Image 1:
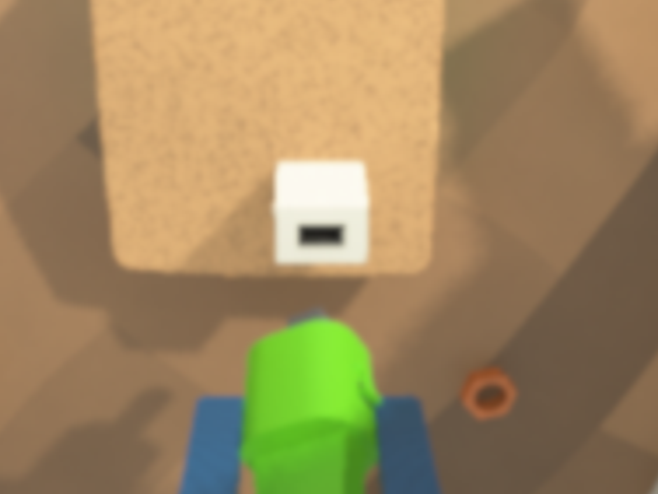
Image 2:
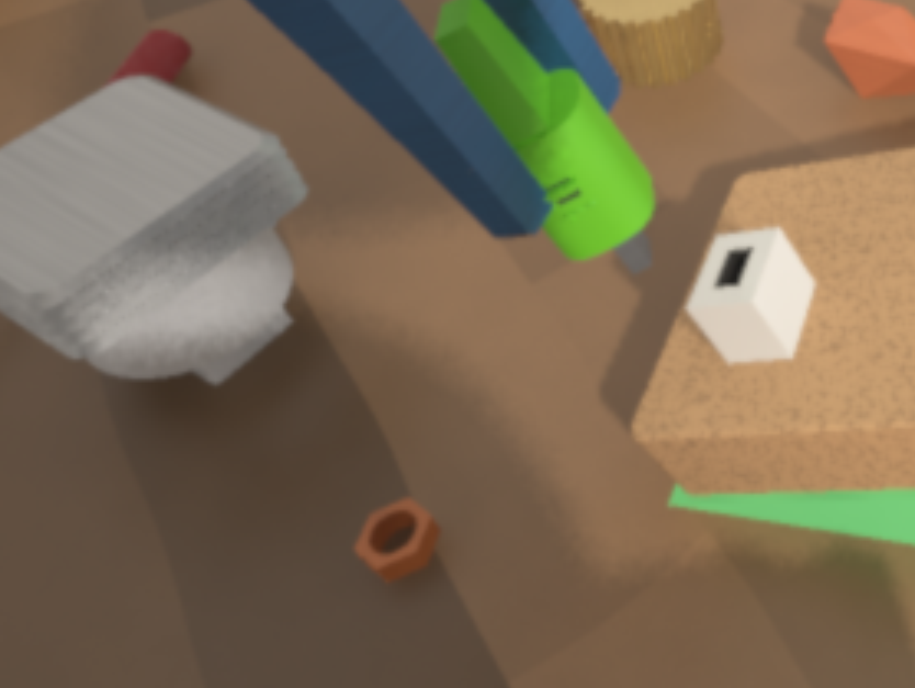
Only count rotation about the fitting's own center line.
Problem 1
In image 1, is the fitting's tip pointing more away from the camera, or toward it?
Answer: away
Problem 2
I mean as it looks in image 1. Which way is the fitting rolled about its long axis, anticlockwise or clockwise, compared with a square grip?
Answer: anticlockwise
